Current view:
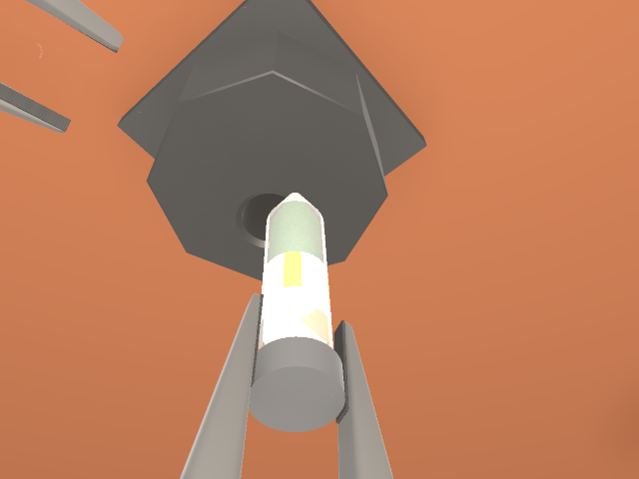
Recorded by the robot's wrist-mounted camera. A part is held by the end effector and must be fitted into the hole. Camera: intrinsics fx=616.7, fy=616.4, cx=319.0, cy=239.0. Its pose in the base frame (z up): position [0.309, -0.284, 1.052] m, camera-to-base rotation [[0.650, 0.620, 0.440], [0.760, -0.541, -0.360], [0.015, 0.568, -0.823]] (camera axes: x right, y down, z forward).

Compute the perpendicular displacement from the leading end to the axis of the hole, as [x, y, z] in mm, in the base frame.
[4.0, -15.9, 0.0]
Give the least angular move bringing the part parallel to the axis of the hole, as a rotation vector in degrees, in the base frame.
[1, -1, 0]
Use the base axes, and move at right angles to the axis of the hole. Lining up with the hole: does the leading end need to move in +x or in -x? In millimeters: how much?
4.0 mm +x
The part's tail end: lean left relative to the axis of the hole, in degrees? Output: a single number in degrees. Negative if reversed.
-1.2
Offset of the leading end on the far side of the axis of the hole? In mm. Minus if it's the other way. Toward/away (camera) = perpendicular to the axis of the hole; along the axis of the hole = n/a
-14.1
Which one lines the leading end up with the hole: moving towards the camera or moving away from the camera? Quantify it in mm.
14.1 mm away
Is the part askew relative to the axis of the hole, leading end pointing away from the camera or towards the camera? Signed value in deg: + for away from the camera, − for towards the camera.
-0.3
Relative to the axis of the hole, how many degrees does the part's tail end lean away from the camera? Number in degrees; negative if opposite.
0.3
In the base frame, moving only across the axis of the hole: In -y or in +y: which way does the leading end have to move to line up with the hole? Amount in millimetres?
15.9 mm -y
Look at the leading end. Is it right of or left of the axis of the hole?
right
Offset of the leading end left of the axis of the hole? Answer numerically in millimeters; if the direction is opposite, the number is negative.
-8.2
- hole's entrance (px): (269, 220)
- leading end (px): (295, 198)
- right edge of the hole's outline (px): (298, 222)
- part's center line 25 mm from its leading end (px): (295, 240)
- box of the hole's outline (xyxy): [241, 196, 298, 244]
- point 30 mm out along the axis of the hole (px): (265, 271)
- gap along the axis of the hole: 6.6 mm
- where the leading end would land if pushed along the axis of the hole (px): (295, 188)
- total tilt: 1.2 degrees
